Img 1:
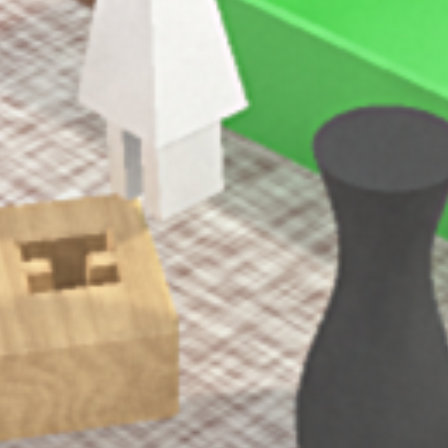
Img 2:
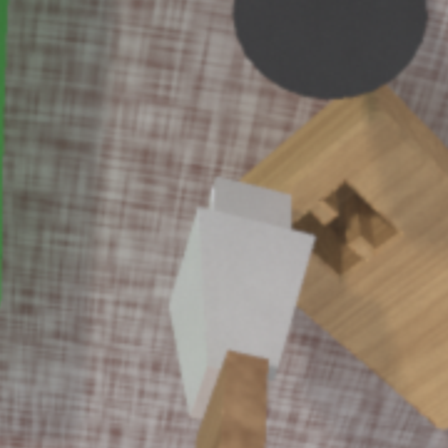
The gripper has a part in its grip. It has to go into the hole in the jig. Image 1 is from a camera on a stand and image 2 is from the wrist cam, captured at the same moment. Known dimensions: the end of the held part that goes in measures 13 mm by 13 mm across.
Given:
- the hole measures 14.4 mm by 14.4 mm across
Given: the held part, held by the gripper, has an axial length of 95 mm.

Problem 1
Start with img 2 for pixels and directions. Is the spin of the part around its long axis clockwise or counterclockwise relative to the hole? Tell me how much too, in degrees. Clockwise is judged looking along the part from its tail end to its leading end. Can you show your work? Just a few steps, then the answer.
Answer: Across its leading end, its midline runs from (208, 205) to (277, 222)
Matched to the hole, that would run from (217, 192) to (268, 234)
So it's rolled about 29° counterclockwise
=> counterclockwise, 29 deg

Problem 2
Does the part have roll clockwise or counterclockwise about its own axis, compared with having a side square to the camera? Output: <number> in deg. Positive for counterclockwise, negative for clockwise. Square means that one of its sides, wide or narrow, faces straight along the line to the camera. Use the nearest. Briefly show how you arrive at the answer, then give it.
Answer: Across its leading end, its midline runs from (208, 205) to (277, 222)
Square to the camera, that would run from (207, 211) to (279, 216)
So it's rolled about 12° clockwise
=> -12

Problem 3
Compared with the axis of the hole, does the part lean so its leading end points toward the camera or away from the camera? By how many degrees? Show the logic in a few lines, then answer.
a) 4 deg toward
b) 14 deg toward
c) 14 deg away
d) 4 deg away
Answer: Leading end at (243, 213)
50 mm back along its center line: (229, 419)
If it were straight, that would be at (233, 402)
The difference has a component of 17.1 px away from the camera
At about 5.56 px/mm, that's 17.1 / 5.56 = 3.1 mm
Its tail end leans asin(3.1 / 50) = 4° that way, so its leading end points toward the camera
=> a

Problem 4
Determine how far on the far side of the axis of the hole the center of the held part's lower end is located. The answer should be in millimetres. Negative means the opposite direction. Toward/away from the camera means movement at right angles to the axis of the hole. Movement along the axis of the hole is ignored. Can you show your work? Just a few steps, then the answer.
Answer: Img 2: leading end at (243, 213), hole at (343, 232)
Img 1: leading end at (167, 192), hole at (69, 259)
Let g be the gap along the axis, d the offset away from img 2's camera, and s the offset to the right in img 2
s ≈ -17.4 mm
In img 2 it looks -5.0 mm out along the axis: 0.52 g + 0.85 d + 0.08 s = -5.0
In img 1 it looks 10.4 mm out along the axis: 0.81 g + 0.33 d - 0.48 s = 10.4
Solving: g = 5.7 mm, d = -7.7 mm
=> -7.7

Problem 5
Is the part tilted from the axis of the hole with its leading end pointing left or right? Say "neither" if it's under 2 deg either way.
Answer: neither

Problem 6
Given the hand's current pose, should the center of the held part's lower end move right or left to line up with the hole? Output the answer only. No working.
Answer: right

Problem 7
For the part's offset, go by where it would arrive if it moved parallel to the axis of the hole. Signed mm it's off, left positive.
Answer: 17.4 mm
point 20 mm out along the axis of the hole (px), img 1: (66, 156)
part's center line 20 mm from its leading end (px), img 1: (161, 86)
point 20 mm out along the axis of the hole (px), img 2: (349, 294)
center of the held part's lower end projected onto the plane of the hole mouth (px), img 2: (244, 198)
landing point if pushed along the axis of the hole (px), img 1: (167, 219)

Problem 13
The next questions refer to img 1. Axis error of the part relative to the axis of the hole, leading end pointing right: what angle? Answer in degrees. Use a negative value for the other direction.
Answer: 2

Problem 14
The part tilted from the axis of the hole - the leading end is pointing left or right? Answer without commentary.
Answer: right
